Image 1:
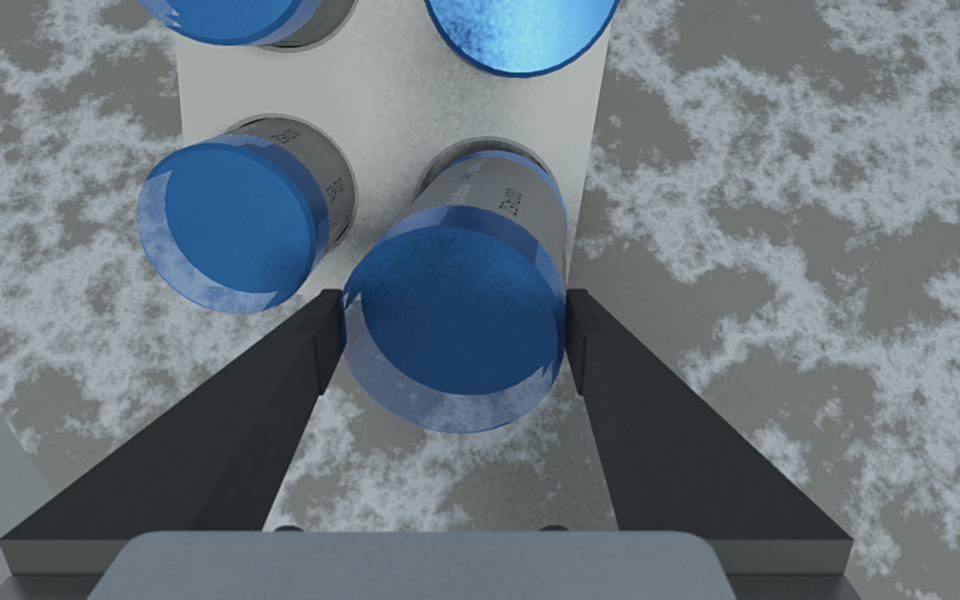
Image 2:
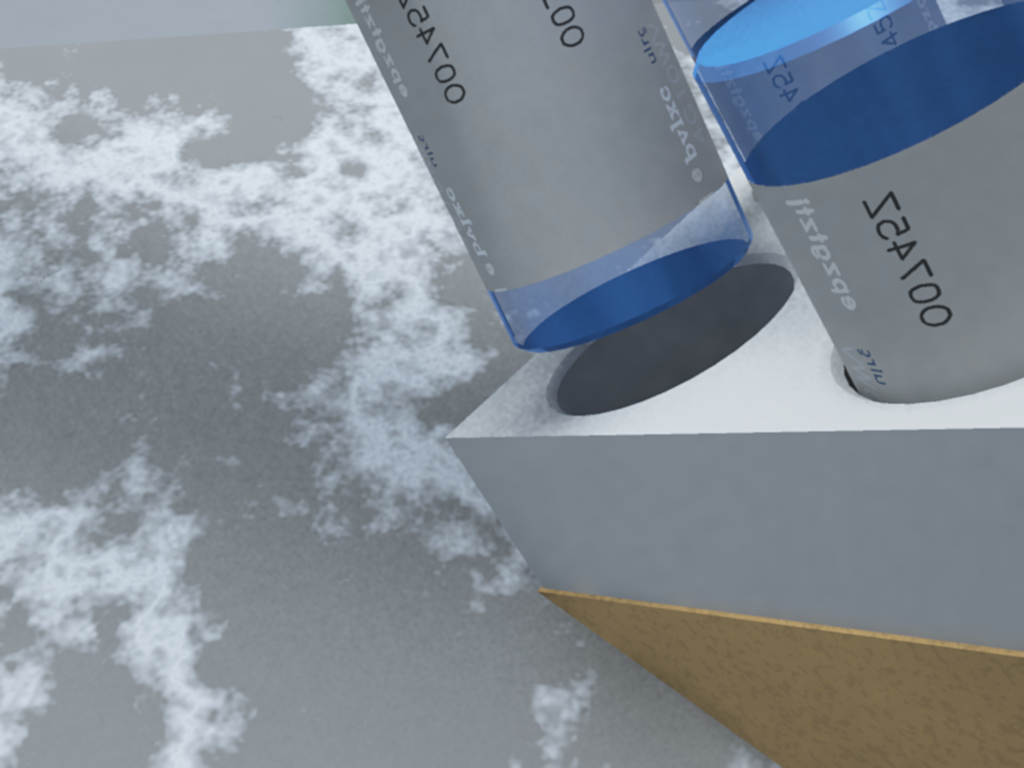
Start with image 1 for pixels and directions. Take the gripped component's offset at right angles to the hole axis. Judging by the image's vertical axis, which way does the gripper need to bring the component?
Up

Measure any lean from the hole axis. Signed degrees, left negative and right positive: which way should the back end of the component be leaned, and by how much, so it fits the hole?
+8°

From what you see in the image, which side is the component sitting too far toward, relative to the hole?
The right

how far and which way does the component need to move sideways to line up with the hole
3 mm left

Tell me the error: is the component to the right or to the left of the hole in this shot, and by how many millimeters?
To the right, 3 millimeters
